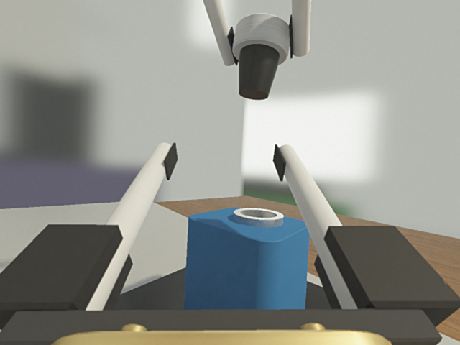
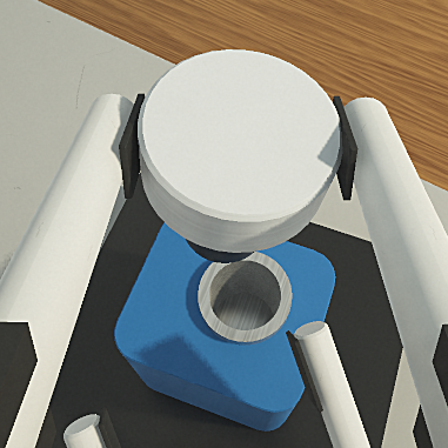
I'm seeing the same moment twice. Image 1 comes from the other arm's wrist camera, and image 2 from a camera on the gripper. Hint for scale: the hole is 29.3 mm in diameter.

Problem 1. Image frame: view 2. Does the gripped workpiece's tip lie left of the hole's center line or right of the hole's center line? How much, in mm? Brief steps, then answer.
Leading end at (224, 223), hole at (245, 294)
Gap along the axis ≈ 89.1 mm
Pushed straight in, it lands at (227, 316)
Its miss has a component of 17.2 px left
Scale that way ≈ 2.49 px/mm
Offset = 17.2 / 2.49 = 6.9 mm
Answer: left, 6.9 mm
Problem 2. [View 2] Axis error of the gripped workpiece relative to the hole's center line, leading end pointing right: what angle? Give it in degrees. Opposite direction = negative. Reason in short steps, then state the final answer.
Leading end at (224, 223)
30 mm back along its center line: (235, 165)
If it were straight, that would be at (221, 166)
The difference has a component of 13.6 px right
At about 4.58 px/mm, that's 13.6 / 4.58 = 3.0 mm
Its upper end leans asin(3.0 / 30) = 6° that way, so its leading end points left
Answer: -6
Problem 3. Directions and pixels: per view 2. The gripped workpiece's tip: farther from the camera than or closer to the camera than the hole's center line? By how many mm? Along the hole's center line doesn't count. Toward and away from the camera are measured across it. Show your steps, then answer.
View 2: leading end at (224, 223), hole at (245, 294)
View 1: leading end at (253, 95), hole at (258, 213)
Let g be the gap along the axis, d the offset away from view 2's camera, and s the offset to the right in view 2
s ≈ -6.9 mm
In view 2 it looks 17.9 mm out along the axis: 0.3 g + 0.95 d + 0.05 s = 17.9
In view 1 it looks 85.6 mm out along the axis: 0.98 g + 0.21 d - 0.04 s = 85.6
Solving: g = 89.0 mm, d = -8.9 mm
Answer: closer, 8.9 mm
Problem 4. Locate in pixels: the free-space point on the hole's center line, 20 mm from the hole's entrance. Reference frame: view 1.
(259, 187)
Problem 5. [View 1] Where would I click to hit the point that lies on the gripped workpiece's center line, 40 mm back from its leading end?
(261, 40)
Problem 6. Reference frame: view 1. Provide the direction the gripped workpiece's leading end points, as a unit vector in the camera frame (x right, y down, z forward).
[-0.15, 0.99, 0.05]
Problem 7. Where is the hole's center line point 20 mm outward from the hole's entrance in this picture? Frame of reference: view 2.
(245, 277)
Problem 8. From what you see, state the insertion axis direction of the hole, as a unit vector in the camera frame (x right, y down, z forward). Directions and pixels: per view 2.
[-0.03, 0.49, 0.87]
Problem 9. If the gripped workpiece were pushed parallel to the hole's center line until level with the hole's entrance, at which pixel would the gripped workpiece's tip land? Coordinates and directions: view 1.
(246, 214)
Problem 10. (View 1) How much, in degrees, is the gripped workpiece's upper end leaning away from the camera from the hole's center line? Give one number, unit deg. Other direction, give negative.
-1
